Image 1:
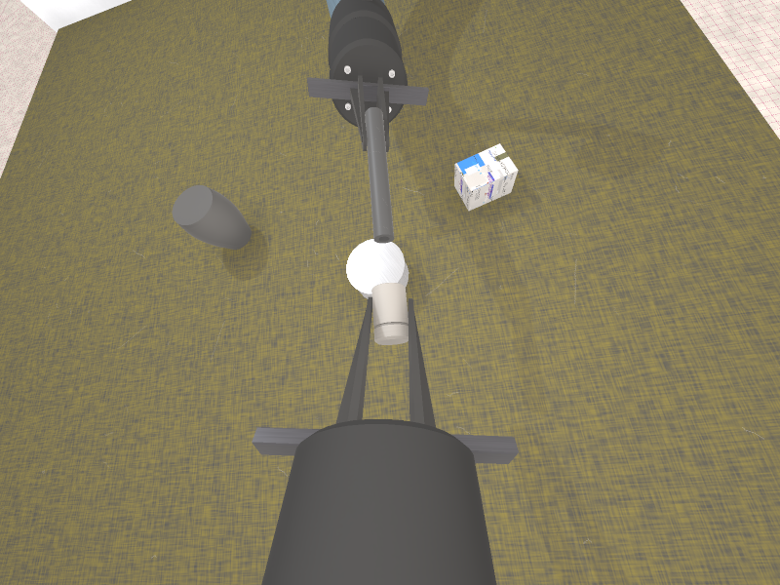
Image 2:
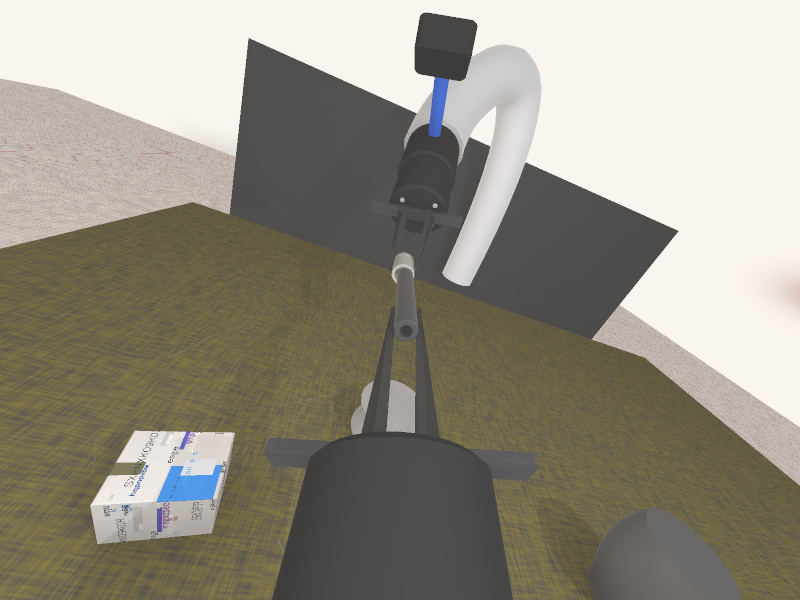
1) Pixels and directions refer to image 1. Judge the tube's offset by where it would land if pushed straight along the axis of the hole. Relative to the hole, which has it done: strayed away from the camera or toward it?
toward
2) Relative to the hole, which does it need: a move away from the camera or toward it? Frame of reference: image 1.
away
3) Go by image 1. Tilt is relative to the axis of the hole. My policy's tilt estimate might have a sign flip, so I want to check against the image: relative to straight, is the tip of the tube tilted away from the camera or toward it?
The tip is tilted away from the camera.
